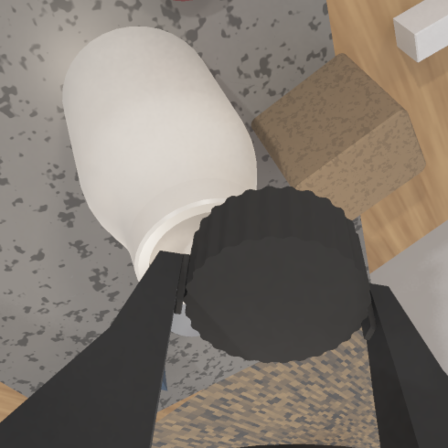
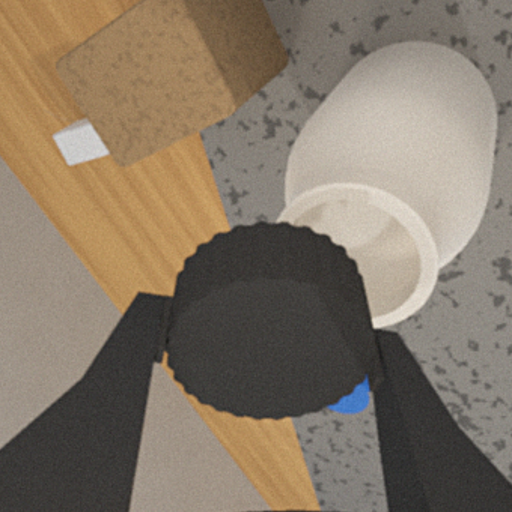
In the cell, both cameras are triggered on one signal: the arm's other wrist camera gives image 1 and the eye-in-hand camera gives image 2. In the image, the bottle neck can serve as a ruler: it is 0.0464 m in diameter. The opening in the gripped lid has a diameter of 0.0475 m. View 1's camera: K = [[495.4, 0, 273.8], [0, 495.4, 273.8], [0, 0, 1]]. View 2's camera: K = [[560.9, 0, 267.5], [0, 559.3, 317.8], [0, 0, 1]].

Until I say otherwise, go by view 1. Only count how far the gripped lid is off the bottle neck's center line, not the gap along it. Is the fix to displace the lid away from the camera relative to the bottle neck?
Yes
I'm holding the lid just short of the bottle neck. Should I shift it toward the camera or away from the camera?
I should shift it away from the camera.
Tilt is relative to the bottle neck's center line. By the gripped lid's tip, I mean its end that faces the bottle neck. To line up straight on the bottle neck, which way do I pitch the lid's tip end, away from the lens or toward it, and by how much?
Toward the lens, 10°
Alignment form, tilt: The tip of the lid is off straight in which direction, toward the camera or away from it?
The tip is off straight by 10° away from the camera.
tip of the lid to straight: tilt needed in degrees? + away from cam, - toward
-10°
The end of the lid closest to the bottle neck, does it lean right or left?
It leans right.
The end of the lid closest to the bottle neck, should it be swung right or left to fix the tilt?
It should be swung left.
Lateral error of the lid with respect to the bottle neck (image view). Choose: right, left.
Right
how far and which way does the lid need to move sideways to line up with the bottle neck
19.6 mm left
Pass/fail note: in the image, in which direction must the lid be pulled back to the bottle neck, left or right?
Left
